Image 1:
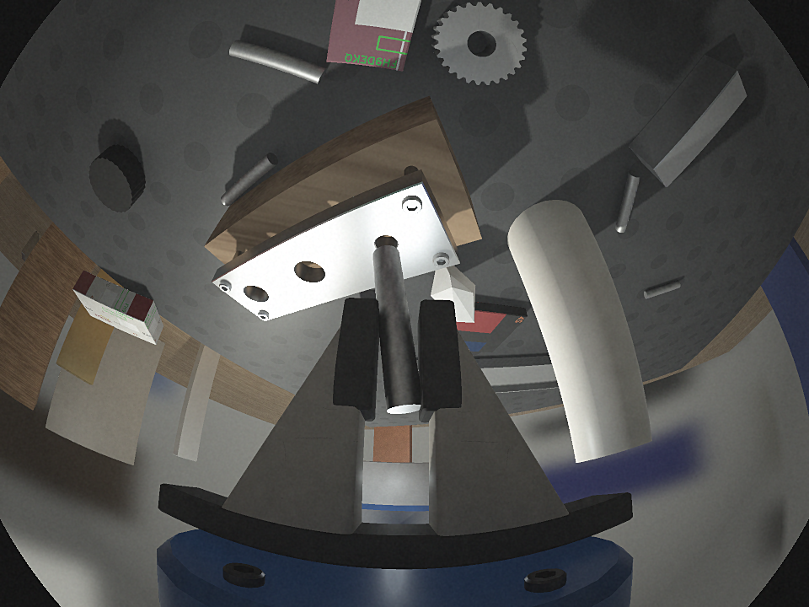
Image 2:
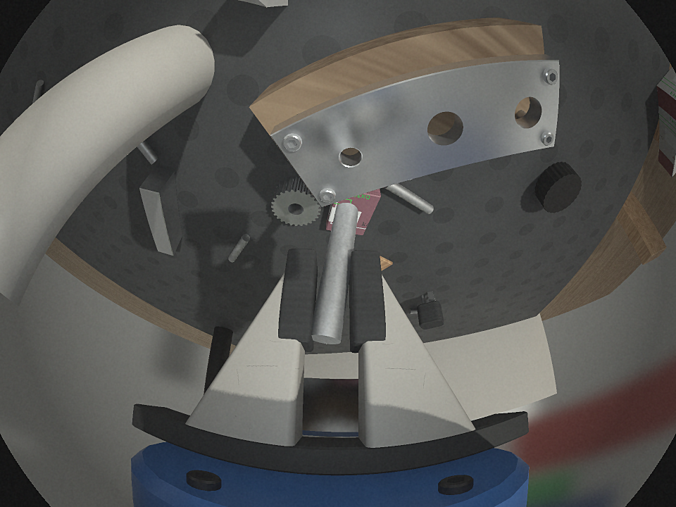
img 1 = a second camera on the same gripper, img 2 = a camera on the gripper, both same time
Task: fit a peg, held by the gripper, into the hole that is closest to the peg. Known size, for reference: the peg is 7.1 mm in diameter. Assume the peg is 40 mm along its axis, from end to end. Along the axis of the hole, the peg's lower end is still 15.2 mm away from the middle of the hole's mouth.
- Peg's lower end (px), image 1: (386, 255)
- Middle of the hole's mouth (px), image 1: (386, 244)
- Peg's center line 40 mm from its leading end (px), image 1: (405, 407)
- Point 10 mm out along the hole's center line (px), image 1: (384, 266)
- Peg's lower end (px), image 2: (346, 211)
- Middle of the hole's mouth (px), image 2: (350, 157)
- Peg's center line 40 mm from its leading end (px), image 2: (325, 338)
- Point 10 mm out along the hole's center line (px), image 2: (351, 174)
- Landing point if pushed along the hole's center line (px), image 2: (346, 181)
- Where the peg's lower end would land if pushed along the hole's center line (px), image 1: (388, 219)
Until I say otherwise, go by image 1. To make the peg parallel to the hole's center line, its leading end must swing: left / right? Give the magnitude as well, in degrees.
Right, 8°
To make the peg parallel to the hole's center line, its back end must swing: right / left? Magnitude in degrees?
Left, 8°
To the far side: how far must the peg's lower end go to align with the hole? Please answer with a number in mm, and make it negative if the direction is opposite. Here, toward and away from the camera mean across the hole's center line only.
+10.4
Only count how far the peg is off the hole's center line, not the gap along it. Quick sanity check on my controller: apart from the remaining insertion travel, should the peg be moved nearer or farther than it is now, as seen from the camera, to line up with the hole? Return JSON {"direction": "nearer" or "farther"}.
{"direction": "farther"}
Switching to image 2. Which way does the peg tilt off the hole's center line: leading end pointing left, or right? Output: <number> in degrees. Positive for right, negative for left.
+8
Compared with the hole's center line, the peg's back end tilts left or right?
Left
